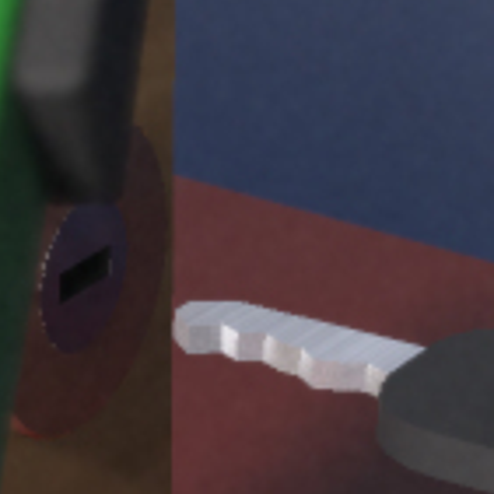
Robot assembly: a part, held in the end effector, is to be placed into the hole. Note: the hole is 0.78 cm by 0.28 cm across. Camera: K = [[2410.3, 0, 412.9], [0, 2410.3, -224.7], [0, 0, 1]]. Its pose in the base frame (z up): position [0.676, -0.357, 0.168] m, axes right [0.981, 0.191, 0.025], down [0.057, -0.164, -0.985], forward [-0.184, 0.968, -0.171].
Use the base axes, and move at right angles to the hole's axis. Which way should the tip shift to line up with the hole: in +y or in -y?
-y
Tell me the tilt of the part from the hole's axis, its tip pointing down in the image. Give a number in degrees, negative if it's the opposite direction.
-2
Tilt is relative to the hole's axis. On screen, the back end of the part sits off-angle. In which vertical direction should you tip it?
Up
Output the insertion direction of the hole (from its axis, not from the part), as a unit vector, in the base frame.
[-0.97, 0.25, 0.00]
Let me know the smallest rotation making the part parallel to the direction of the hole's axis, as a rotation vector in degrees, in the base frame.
[0, -1, 2]
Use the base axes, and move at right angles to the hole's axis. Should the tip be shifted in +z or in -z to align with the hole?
+z
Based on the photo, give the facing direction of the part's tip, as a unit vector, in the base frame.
[-0.96, 0.28, 0.02]
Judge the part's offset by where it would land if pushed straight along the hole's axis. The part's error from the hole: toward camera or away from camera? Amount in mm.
Away from camera, 2.1 mm.
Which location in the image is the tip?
(181, 319)
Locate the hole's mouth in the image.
(84, 274)
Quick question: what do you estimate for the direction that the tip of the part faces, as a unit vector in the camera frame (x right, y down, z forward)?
[-0.89, -0.12, 0.45]
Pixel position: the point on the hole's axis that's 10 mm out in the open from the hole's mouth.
(185, 295)
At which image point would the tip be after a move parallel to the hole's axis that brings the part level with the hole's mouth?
(91, 299)
